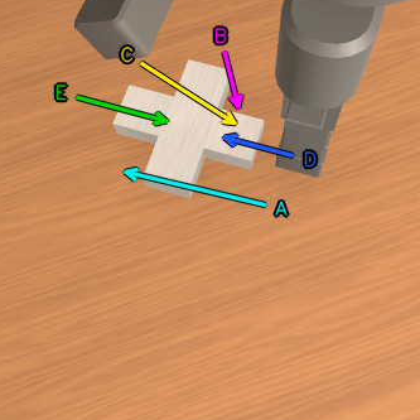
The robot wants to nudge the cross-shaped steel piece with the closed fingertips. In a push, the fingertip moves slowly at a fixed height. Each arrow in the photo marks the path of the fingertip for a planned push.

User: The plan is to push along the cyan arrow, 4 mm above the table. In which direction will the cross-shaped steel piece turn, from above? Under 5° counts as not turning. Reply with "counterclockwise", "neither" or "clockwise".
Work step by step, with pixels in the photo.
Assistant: The push goes from (264, 204) to (126, 172).
In the photo, it goes mostly left.
The center of mass is at (189, 127).
The push's line passes below the center of mass.
Pushing left, below the center of mass, turns it clockwise.
Answer: clockwise
